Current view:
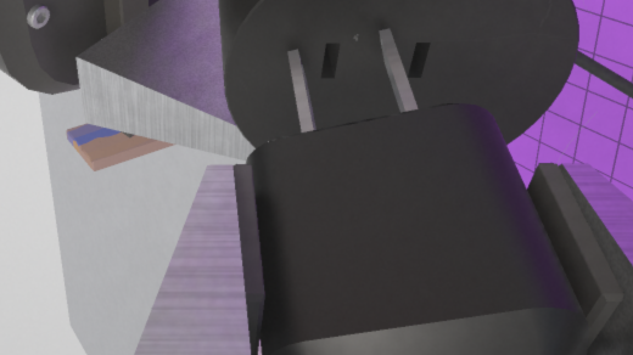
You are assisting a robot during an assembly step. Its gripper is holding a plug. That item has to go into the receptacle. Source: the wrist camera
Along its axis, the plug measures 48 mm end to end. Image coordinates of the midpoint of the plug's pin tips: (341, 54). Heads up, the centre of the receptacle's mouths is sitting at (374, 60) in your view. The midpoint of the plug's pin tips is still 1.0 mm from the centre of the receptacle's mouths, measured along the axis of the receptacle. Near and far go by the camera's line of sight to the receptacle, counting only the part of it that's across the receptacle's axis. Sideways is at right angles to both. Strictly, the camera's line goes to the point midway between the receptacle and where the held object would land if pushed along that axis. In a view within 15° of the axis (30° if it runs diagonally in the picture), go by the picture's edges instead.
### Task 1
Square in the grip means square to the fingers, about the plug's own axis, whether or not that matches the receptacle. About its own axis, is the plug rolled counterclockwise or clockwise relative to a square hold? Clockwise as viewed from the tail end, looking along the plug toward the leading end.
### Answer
Counterclockwise
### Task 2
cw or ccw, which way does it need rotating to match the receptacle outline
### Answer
cw
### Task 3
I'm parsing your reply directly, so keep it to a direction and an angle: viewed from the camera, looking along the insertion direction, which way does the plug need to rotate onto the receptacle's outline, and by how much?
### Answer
clockwise 16.7°
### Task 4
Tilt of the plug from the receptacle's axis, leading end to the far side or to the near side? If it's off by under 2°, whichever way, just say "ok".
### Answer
ok
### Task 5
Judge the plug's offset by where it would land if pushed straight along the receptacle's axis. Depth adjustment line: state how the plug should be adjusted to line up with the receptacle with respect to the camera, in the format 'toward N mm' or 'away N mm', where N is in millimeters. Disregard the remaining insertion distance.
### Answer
away 3.7 mm
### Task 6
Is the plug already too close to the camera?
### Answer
Yes
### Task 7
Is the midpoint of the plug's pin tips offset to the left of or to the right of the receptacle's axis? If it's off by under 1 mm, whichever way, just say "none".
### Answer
Left
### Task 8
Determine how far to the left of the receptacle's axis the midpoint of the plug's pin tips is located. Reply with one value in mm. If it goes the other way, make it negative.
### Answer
+4.2
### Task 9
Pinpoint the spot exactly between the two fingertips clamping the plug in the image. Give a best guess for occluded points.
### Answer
(382, 205)
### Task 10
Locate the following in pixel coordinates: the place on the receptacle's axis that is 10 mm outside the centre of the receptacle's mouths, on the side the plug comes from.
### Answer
(389, 110)
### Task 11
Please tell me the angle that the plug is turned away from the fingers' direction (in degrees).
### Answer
0.0
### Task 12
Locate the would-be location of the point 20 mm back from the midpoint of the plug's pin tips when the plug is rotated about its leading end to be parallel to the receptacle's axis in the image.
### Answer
(369, 164)
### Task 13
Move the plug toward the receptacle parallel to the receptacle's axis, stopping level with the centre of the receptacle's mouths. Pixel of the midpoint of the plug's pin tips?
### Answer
(340, 49)
